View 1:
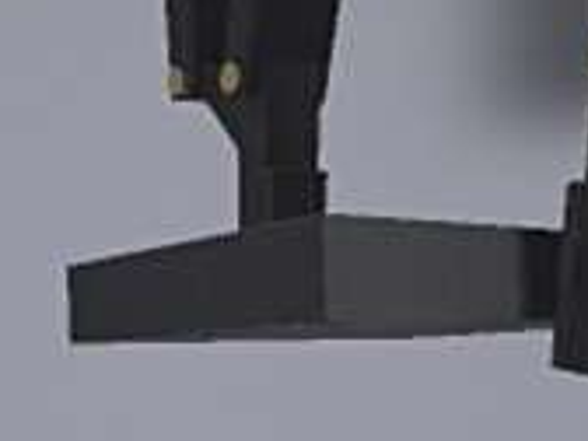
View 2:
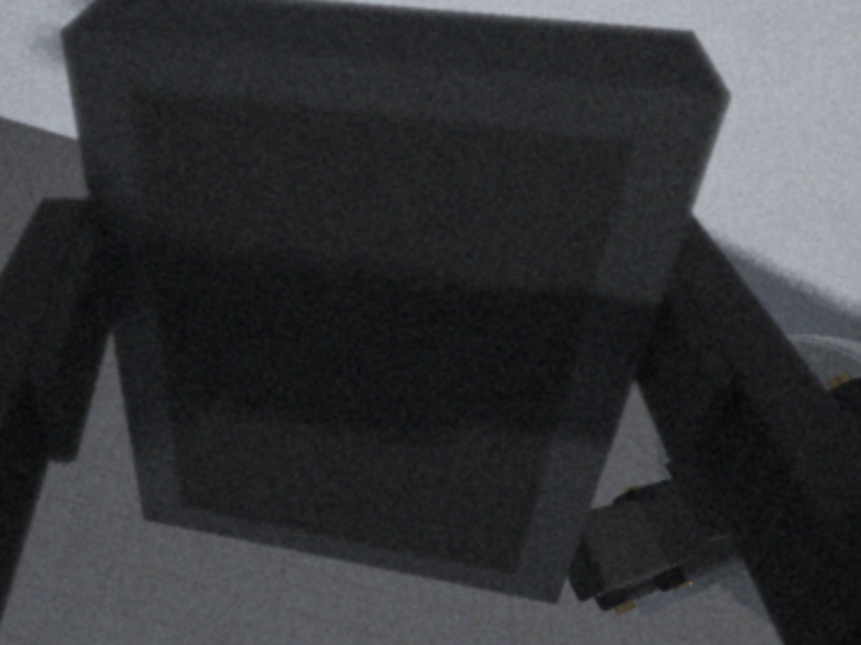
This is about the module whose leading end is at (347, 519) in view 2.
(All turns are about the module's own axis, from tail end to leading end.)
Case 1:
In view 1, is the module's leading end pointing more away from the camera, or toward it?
Toward
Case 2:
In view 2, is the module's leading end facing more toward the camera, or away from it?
Away
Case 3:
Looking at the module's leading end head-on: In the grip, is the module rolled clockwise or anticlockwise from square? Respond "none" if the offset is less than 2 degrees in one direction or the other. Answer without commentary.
Anticlockwise
